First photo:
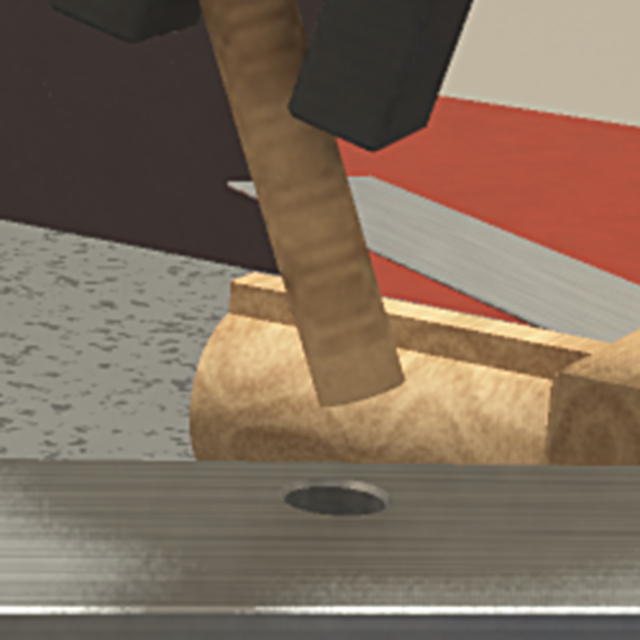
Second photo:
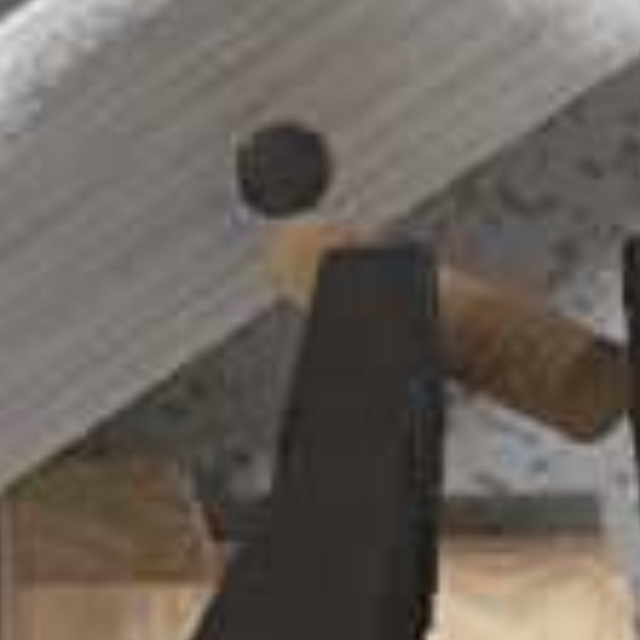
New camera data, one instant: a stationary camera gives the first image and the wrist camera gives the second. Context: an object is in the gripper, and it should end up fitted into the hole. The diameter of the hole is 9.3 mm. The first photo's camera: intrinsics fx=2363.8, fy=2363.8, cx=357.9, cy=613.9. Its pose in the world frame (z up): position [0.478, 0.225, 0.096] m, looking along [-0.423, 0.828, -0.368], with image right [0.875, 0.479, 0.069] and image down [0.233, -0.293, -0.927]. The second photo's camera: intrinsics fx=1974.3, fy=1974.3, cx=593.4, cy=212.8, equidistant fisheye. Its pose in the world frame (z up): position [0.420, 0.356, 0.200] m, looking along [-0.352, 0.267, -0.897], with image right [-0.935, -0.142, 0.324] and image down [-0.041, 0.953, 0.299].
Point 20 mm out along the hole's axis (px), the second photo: [327, 242]
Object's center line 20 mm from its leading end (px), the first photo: [300, 179]
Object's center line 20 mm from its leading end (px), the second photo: [433, 316]
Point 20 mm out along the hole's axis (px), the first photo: [350, 281]
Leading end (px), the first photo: [362, 392]
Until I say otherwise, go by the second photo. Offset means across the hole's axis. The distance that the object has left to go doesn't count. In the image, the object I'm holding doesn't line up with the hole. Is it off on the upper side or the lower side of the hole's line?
lower
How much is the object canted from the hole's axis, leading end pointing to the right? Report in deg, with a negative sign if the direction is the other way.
-21
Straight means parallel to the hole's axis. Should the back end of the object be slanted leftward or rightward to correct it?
It should be slanted leftward.
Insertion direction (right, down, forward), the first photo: [-0.07, 0.93, 0.37]
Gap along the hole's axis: 9 mm
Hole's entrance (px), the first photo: [335, 496]
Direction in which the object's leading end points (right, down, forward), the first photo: [0.28, 0.93, 0.25]
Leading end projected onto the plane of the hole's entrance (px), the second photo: [285, 226]
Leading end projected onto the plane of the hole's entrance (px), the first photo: [356, 481]
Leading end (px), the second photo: [303, 256]
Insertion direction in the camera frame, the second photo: [-0.32, -0.30, 0.90]
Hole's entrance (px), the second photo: [284, 174]
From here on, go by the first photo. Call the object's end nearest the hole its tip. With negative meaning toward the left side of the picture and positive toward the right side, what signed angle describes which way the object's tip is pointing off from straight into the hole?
+20°
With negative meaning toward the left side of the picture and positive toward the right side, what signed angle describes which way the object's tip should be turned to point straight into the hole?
-20°
